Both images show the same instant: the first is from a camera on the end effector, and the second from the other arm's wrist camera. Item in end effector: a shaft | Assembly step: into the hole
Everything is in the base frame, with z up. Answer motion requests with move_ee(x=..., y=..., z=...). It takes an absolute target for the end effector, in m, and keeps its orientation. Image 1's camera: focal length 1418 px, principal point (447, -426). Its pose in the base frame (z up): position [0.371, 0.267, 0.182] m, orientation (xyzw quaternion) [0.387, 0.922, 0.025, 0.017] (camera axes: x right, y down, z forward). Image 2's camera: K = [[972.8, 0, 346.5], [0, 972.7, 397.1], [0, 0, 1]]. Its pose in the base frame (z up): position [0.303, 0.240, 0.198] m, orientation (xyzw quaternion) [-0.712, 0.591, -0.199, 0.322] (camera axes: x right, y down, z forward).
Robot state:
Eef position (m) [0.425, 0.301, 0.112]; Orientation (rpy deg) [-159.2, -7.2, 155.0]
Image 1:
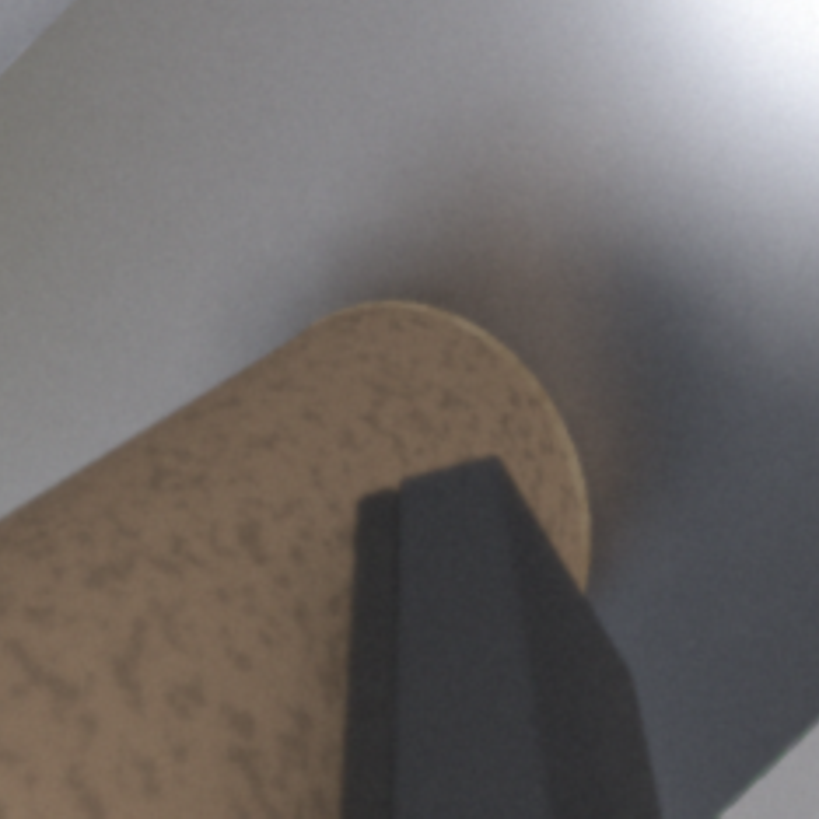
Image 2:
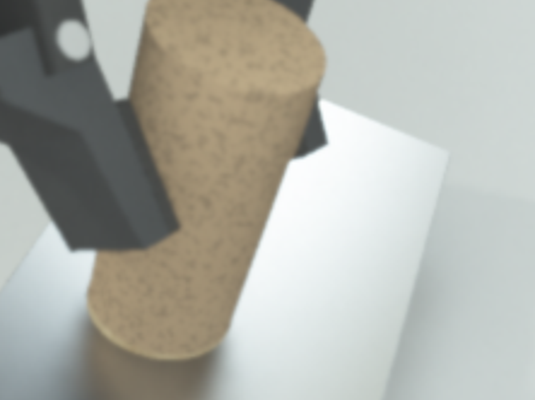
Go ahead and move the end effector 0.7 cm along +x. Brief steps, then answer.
Now at [0.425, 0.301, 0.112]
Move by [0.007, 0.000, 0.000]
x: 0.425 + 0.007 = 0.432
y: 0.301 + 0.000 = 0.301
z: 0.112 + 0.000 = 0.112
So: move_ee(x=0.432, y=0.301, z=0.112)

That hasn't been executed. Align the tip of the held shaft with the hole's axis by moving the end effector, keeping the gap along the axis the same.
move_ee(x=0.425, y=0.301, z=0.112)
